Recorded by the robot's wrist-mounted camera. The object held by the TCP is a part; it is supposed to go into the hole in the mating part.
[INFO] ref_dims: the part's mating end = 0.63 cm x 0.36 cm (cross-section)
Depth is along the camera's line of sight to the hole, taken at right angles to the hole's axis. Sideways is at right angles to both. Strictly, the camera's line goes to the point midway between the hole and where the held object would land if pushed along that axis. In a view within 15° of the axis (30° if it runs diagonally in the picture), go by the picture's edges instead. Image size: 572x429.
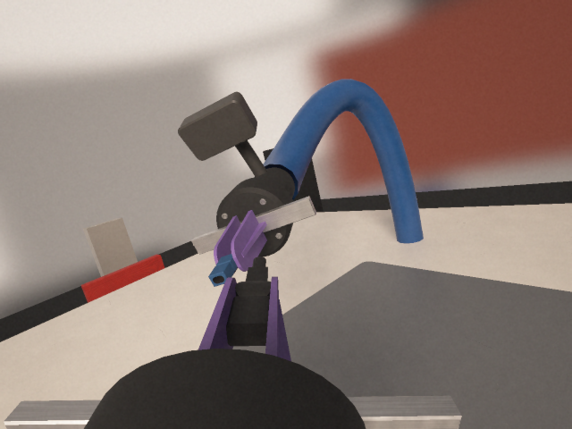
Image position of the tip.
(259, 260)

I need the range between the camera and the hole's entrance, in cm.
18.4 cm

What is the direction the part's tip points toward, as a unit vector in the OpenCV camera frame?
[0.00, -0.35, 0.94]

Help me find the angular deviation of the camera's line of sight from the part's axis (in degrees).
29°

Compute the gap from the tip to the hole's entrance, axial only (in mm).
12.5 mm

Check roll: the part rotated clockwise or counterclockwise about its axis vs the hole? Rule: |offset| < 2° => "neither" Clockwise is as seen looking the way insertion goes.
Clockwise

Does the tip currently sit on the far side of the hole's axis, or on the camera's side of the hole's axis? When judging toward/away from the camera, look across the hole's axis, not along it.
Camera's side

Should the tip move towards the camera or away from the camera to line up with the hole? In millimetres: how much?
Away, 32.3 mm

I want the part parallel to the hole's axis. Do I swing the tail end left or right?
Left

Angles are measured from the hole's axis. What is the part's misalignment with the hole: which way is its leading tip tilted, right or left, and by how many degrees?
Left, 7 degrees

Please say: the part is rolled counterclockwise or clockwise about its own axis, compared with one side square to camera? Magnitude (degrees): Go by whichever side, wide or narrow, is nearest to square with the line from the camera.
Counterclockwise, 10°

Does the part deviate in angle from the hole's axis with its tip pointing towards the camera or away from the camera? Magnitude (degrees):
Away, 5°
